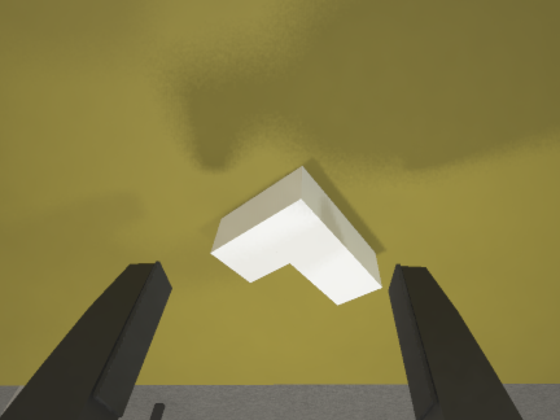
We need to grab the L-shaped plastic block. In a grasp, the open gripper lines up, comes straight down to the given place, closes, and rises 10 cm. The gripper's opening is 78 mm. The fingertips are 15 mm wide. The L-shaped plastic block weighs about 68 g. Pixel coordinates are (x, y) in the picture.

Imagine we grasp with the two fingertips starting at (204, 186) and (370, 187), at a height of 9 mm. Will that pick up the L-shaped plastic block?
No.
